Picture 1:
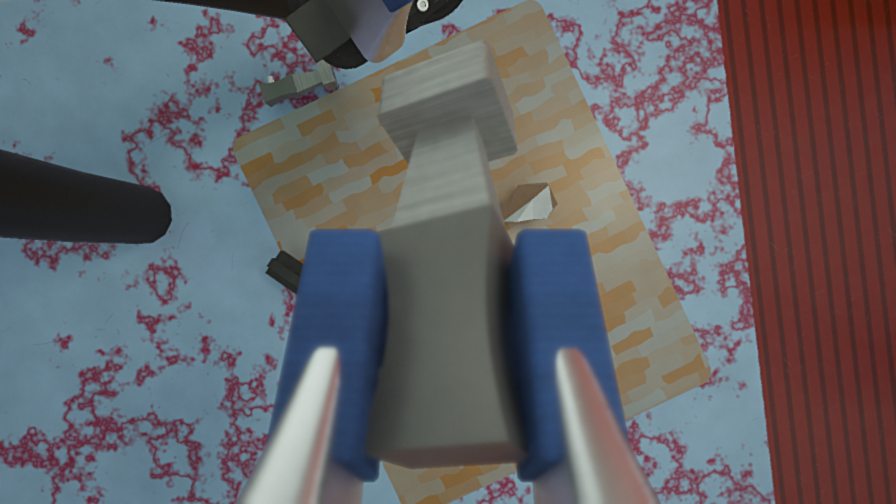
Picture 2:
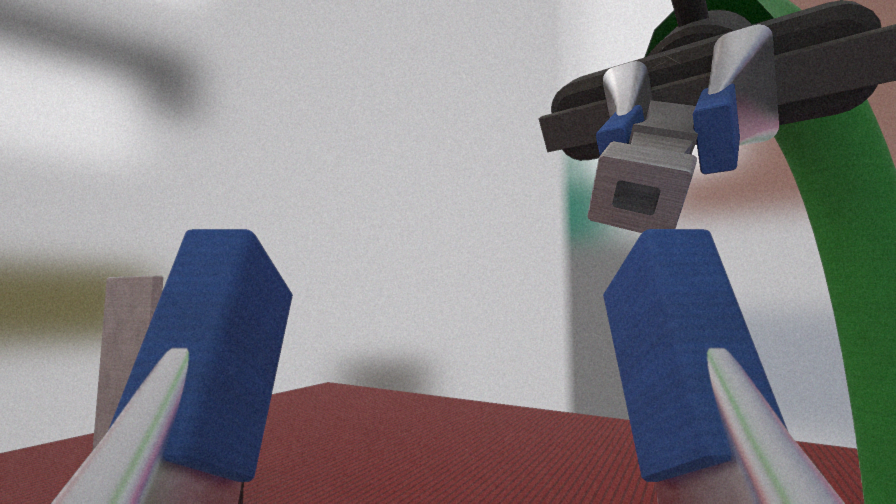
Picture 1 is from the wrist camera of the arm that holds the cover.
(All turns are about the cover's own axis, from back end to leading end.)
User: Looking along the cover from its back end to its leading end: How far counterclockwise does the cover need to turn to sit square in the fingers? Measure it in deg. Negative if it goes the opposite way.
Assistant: -22.2
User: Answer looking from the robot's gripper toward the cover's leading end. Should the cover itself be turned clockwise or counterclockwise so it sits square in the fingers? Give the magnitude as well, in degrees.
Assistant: Clockwise, 22.2°
